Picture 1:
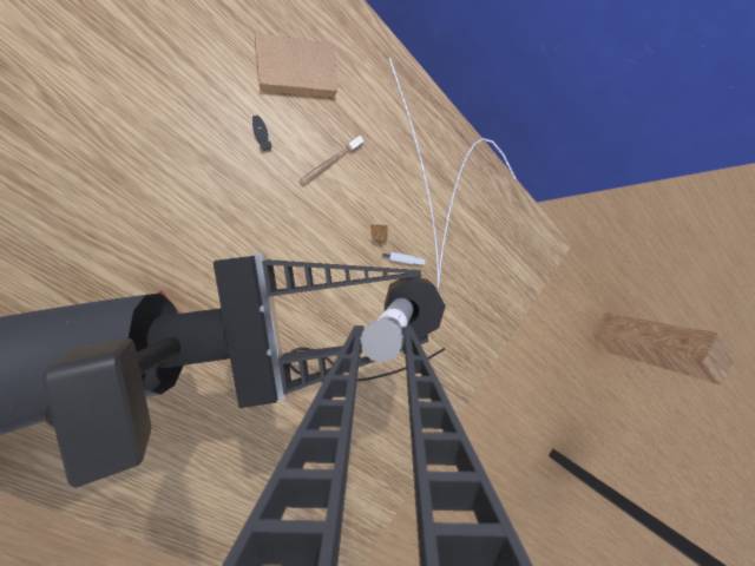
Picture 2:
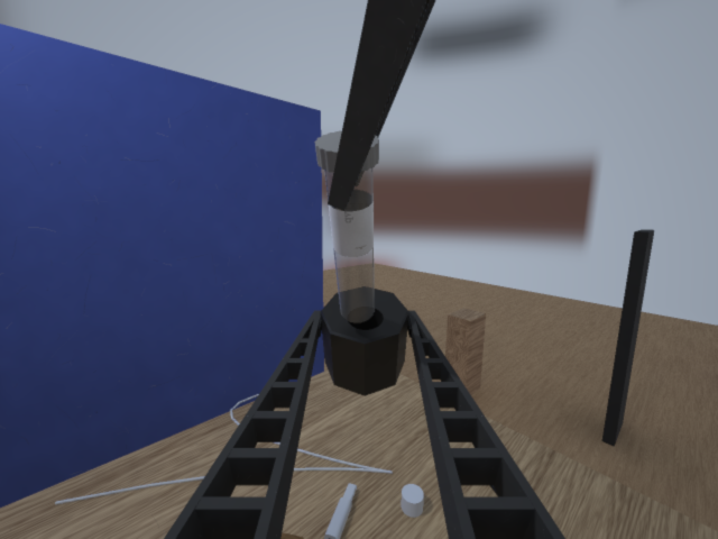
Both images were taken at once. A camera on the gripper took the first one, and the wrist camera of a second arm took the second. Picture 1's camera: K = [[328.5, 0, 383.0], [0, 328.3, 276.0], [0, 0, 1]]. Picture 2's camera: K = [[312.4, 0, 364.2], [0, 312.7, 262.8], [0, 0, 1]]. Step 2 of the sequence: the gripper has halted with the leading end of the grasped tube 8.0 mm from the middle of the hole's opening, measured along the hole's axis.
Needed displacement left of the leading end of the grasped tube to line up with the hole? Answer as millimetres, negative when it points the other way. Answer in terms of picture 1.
-4.7
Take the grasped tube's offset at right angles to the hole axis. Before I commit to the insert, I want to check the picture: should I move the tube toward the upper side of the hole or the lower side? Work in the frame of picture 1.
Move it toward the lower side in the picture.
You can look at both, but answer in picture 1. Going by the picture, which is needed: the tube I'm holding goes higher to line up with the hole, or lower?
lower
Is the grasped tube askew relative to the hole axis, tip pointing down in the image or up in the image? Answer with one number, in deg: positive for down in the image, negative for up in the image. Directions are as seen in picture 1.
0
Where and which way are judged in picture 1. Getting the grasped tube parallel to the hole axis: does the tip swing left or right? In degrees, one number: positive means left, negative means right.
10
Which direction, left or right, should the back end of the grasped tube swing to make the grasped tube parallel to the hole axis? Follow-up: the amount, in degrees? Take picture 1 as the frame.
right, 10°
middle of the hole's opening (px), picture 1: [407, 311]
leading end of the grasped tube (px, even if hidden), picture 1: [401, 308]
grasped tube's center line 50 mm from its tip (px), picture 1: [391, 325]
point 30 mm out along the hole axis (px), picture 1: [410, 320]
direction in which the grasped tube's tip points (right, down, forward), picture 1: [0.18, -0.10, 0.98]
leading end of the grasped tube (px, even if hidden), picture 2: [357, 310]
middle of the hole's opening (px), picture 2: [365, 317]
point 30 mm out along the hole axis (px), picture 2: [365, 269]
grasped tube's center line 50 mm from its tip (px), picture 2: [352, 228]
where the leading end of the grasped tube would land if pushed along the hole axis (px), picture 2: [357, 323]
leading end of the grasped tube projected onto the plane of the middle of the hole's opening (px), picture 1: [401, 306]
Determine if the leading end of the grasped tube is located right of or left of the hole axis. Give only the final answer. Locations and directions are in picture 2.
left
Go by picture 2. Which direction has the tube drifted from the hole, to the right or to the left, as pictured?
It has drifted to the left.
